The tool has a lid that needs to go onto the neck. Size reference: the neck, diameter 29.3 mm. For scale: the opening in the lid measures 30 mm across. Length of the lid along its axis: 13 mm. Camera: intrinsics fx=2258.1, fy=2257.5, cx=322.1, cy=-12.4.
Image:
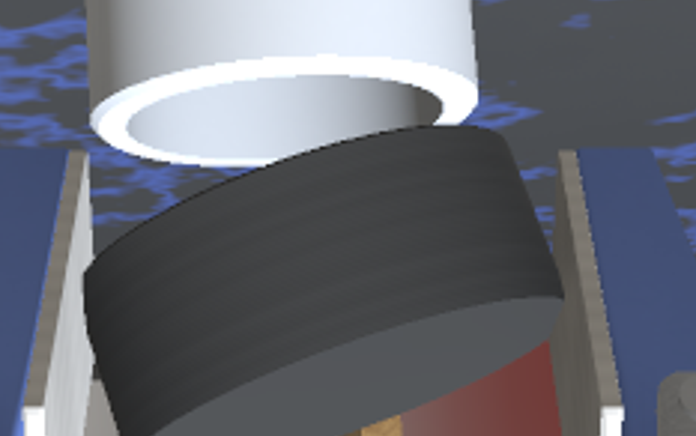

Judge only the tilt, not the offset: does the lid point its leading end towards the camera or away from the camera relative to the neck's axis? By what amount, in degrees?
3° away

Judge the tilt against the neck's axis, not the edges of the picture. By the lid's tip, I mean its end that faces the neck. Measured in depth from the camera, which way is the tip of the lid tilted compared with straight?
Away from the camera

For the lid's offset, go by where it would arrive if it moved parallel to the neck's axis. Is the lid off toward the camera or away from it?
away

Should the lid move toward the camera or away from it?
toward

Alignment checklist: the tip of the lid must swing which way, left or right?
right

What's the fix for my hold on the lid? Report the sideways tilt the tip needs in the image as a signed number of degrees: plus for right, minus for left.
15°
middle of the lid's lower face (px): [293, 221]
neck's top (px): [285, 120]
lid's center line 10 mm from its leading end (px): [337, 346]
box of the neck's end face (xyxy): [98, 66, 470, 166]
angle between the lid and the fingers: 44°
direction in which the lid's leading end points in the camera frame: [-0.33, -0.88, 0.34]
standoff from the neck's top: 7.5 mm
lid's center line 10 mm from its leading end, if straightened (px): [302, 355]
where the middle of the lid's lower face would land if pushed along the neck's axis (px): [287, 125]
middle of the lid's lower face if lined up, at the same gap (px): [291, 217]
